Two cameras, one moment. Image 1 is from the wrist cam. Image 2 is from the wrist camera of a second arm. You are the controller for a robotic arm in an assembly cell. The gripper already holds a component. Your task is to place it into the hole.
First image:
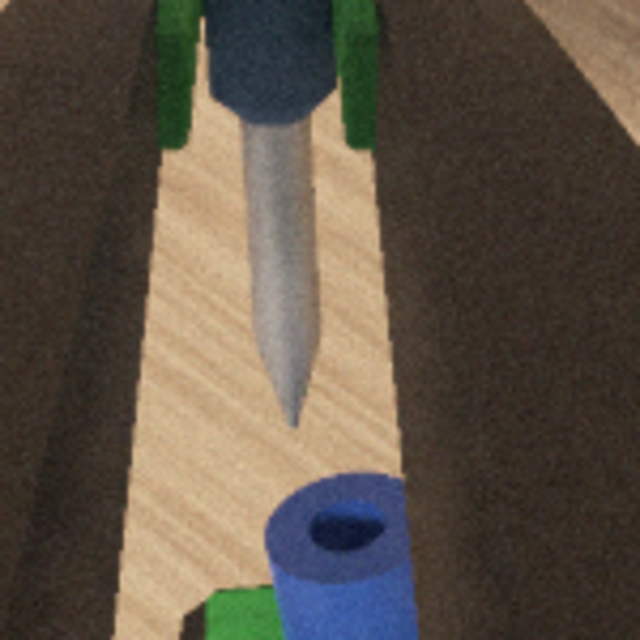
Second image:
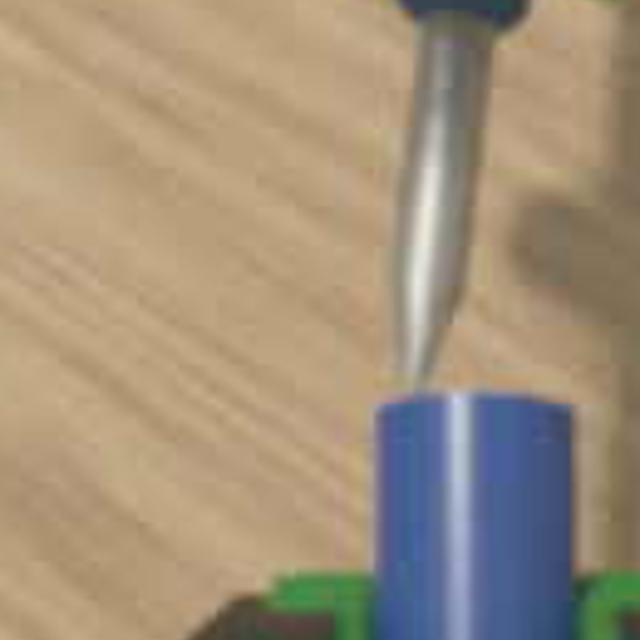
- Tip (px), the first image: [292, 426]
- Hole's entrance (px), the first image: [347, 525]
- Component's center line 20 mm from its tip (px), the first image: [278, 178]
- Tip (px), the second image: [412, 398]
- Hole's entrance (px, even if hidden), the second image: [475, 413]
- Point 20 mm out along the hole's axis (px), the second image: [473, 88]
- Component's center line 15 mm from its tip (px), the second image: [440, 174]
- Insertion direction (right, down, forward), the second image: [0.01, 0.99, -0.15]
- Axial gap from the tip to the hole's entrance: 2.8 mm
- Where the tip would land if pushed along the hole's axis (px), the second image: [412, 441]
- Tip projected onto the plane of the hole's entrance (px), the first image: [299, 458]
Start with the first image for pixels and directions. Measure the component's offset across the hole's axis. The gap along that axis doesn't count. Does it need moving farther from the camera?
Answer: No.
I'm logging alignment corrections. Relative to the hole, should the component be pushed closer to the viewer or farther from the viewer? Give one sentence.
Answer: It should be pushed closer to the viewer.
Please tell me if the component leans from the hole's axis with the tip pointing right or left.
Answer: Left
